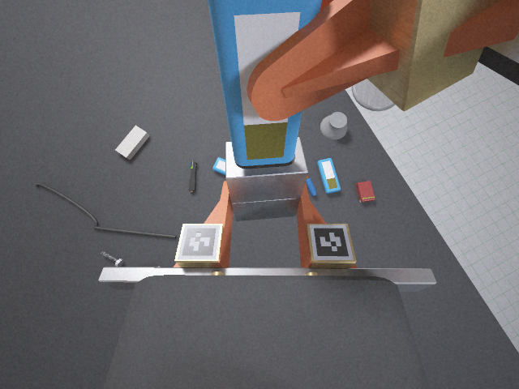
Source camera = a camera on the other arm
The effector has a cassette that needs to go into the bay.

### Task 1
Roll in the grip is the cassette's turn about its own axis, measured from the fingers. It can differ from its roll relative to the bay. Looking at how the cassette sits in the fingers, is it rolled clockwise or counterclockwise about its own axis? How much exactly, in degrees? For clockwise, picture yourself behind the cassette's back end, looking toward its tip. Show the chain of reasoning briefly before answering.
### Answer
Across its tip, its midline runs from (237, 158) to (289, 154)
Square in the fingers, that would run from (238, 163) to (288, 150)
So it's rolled about 14° clockwise
Answer: clockwise, 14°
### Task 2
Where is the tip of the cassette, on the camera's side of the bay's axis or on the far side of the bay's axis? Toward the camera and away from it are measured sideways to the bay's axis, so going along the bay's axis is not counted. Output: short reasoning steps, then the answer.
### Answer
Tip at (263, 156), bay at (264, 156)
Gap along the axis ≈ 4.5 mm
Pushed straight in, it lands at (263, 163)
Its miss has a component of 7.6 px towards the camera
Scale that way ≈ 1.86 px/mm
Offset = 7.6 / 1.86 = 4.1 mm
Answer: camera's side
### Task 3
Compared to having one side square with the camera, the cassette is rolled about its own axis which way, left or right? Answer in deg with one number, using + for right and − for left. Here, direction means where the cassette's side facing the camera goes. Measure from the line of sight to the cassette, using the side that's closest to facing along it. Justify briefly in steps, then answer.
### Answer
Across its tip, its midline runs from (237, 158) to (289, 154)
Square to the camera, that would run from (237, 156) to (290, 156)
So it's rolled about 6° right
Answer: 6
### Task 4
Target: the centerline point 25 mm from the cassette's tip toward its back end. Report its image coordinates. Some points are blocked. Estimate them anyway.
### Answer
(264, 103)
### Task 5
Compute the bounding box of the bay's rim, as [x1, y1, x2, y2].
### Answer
[234, 144, 295, 169]
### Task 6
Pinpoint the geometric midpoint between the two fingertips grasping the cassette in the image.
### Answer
(244, 88)
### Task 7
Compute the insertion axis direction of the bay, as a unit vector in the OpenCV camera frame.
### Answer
[0.01, 0.51, 0.86]
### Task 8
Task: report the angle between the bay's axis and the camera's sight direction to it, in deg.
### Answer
40°
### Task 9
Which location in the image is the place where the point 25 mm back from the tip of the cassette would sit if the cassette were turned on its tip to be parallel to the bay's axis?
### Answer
(264, 103)
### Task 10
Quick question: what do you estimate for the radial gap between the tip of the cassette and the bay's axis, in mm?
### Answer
4.1 mm
